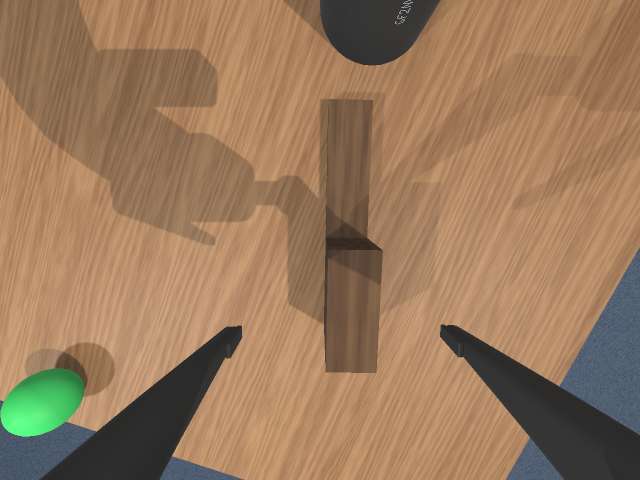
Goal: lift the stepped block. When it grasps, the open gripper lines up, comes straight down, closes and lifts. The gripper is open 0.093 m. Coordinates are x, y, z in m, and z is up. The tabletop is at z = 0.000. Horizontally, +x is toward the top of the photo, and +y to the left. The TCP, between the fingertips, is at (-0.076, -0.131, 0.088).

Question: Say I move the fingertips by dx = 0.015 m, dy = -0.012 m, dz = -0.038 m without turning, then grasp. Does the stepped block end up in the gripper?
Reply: Yes.
